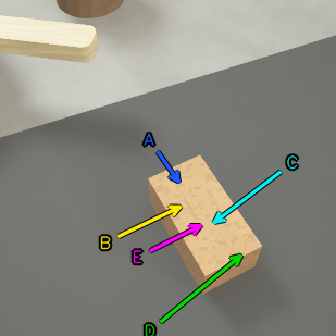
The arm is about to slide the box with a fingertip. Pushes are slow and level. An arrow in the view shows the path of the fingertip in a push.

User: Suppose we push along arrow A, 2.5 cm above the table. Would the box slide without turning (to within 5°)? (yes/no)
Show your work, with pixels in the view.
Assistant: The push goes from [158, 152] to [178, 181].
In the view, it goes mostly down.
The center of mass is at [201, 222]. Projected to the push's height, it's at [202, 215].
The push's line passes through the center of mass.
Pushing down, through the center of mass, slides it with almost no turn.
Answer: yes
